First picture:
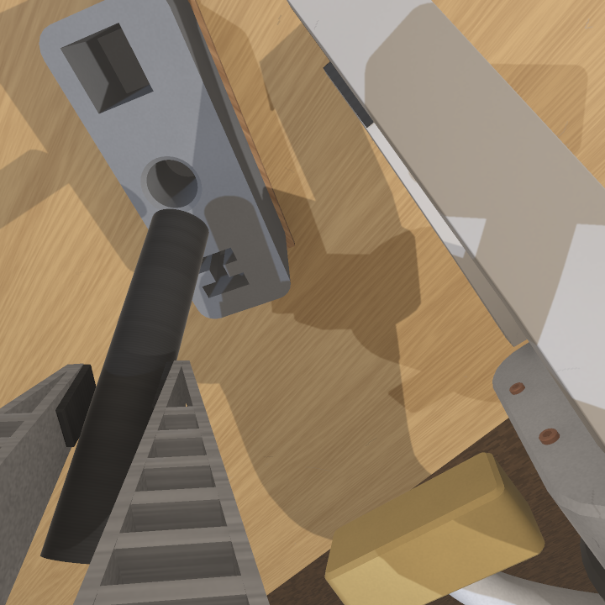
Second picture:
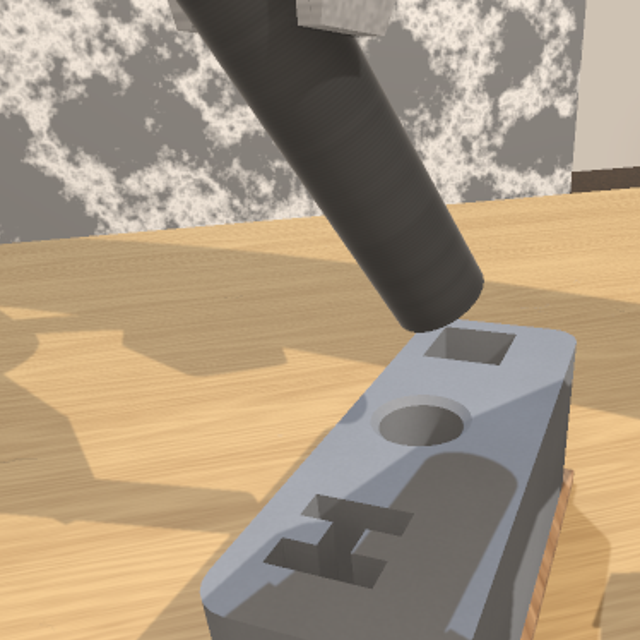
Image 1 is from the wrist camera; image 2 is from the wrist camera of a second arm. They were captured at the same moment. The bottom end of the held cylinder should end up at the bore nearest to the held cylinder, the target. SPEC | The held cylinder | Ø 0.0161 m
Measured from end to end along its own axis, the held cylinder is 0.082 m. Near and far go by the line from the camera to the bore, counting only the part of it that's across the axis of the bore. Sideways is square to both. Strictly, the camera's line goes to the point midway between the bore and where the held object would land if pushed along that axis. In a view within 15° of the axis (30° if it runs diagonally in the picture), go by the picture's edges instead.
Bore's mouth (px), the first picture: [171, 186]
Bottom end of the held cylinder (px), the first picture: [180, 226]
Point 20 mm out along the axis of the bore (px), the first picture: [160, 210]
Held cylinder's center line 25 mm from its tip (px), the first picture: [158, 304]
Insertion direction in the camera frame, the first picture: [-0.08, -0.56, 0.82]
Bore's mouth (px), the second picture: [421, 418]
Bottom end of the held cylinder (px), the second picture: [439, 297]
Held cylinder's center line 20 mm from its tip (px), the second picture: [379, 199]
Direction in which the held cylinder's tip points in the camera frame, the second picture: [0.46, 0.61, 0.64]
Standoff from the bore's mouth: 26.9 mm
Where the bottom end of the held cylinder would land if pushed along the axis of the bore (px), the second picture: [441, 434]
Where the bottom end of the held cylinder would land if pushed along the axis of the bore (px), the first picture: [192, 192]
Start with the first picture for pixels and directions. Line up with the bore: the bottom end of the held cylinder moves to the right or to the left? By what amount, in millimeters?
6.9 mm left
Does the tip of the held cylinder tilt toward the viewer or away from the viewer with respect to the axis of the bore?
Toward
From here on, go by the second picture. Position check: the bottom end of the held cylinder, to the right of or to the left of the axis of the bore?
Right
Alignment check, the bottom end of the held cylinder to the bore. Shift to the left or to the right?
Left
